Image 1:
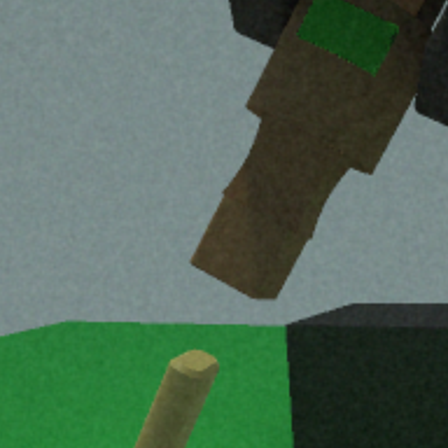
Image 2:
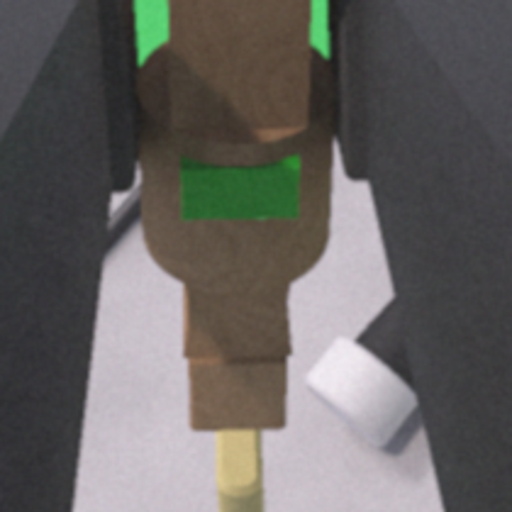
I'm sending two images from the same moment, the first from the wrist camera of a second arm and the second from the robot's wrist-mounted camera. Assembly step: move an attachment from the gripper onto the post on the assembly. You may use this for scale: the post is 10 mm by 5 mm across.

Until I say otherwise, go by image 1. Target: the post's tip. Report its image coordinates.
(197, 359)

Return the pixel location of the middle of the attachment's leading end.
(233, 283)

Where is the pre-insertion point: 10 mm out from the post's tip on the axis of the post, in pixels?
(227, 290)

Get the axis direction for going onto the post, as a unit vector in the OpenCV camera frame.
[-0.38, 0.86, 0.35]

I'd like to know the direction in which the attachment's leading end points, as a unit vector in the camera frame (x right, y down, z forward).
[-0.46, 0.87, 0.19]

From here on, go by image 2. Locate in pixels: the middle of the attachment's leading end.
(235, 378)

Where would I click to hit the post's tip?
(238, 449)

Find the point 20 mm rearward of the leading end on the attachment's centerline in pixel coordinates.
(236, 224)

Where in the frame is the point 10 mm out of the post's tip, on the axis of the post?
(235, 395)

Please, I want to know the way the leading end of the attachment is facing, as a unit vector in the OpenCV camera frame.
[0.01, 0.85, 0.53]

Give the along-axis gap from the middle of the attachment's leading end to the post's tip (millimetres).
10.9 mm

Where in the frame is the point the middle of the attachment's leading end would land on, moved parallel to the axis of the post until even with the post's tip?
(239, 437)

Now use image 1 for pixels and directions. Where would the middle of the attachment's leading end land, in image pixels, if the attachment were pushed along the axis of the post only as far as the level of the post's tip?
(201, 358)

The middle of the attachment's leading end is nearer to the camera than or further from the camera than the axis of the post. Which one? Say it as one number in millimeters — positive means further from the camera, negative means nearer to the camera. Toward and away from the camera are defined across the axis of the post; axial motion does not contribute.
1.3

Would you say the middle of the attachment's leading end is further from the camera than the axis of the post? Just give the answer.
Yes

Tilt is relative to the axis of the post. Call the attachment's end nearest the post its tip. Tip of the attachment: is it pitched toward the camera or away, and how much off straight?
Toward, 9°

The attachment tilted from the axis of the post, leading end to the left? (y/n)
Yes

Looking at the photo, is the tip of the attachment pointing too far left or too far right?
It's pointing too far left.

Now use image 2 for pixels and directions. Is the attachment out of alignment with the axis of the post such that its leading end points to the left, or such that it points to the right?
Left

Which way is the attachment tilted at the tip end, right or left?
Left
